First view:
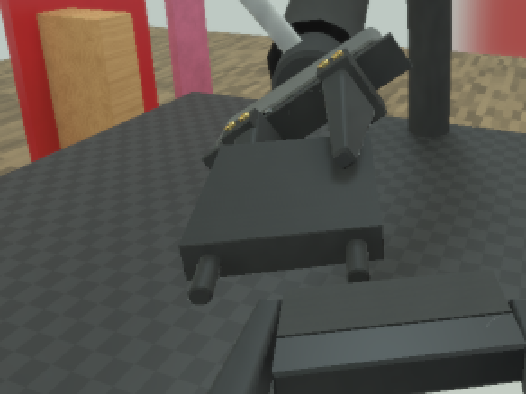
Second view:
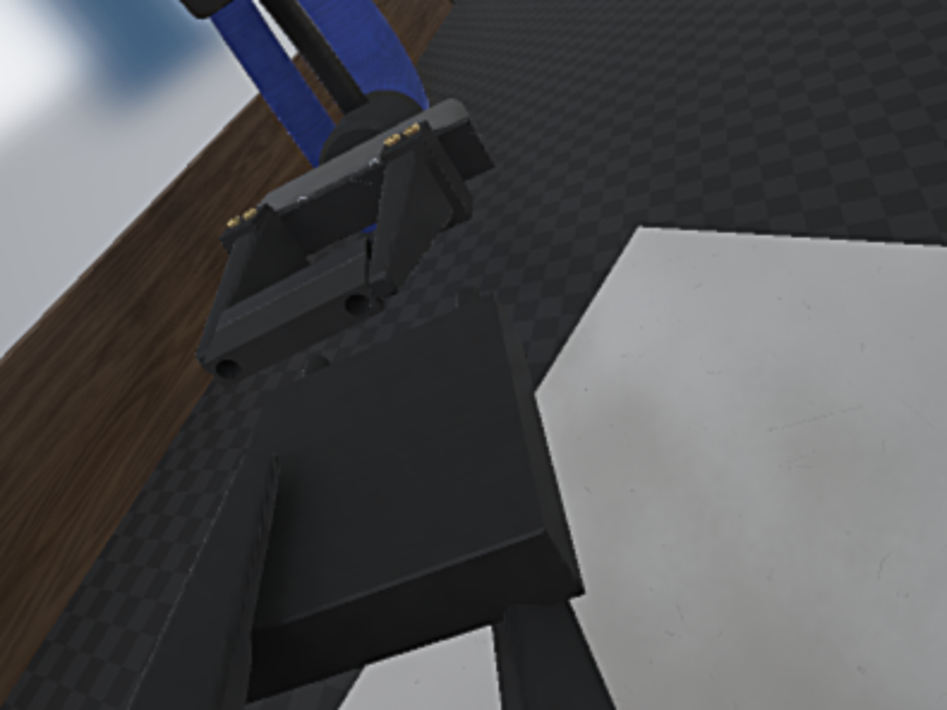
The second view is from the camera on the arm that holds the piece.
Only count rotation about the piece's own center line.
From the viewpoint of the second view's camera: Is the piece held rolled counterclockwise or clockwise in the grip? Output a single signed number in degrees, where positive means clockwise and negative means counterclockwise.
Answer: -30.4
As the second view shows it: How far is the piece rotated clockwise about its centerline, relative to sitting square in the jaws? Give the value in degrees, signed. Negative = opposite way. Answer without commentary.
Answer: -30.4
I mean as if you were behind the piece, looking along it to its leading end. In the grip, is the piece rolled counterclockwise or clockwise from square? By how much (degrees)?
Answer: 30.4° counterclockwise
